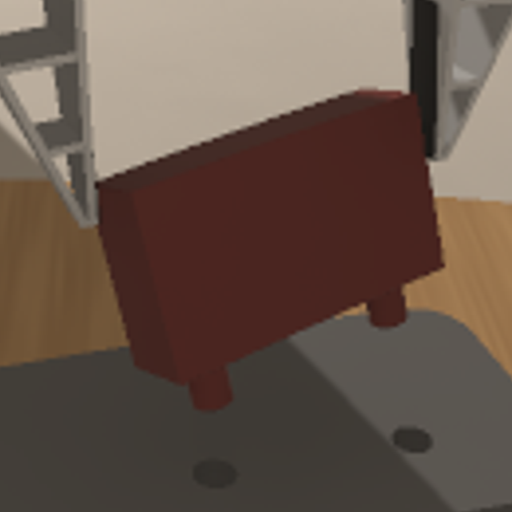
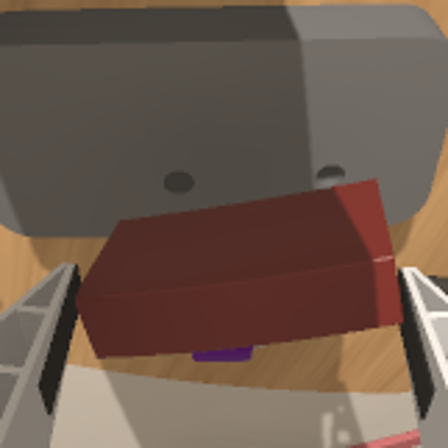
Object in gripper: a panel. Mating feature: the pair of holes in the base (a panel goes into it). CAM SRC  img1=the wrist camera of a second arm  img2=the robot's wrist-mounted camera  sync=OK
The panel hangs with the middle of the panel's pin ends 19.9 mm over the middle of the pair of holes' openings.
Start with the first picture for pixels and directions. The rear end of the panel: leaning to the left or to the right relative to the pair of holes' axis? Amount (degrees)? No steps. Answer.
left, 18 deg

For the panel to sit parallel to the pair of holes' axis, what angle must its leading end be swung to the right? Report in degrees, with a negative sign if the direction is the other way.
-18

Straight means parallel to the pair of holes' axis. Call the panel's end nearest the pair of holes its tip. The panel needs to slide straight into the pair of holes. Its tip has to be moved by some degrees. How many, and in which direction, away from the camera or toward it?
11 degrees, away from the camera.

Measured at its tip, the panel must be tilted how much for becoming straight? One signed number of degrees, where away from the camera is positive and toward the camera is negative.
+11°

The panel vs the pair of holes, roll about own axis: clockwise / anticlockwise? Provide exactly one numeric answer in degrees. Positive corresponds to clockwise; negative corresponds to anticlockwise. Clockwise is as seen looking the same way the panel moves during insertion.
-15

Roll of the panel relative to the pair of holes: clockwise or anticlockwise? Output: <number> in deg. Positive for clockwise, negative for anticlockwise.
-15

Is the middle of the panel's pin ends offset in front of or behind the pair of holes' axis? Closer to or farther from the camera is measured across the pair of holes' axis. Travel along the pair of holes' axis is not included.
behind

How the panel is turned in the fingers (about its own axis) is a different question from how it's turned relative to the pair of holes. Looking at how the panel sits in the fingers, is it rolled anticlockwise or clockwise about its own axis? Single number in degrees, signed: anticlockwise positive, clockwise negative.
14
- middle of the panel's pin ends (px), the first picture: (305, 360)
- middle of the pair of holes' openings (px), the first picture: (316, 455)
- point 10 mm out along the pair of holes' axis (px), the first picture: (323, 417)
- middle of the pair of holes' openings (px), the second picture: (255, 180)
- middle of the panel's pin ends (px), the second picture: (254, 212)
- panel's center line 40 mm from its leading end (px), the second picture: (237, 298)
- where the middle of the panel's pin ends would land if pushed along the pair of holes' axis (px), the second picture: (247, 164)
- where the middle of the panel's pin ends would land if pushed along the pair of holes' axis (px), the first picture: (293, 438)

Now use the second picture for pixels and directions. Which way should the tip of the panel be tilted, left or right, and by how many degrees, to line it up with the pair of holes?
Left, 8 degrees
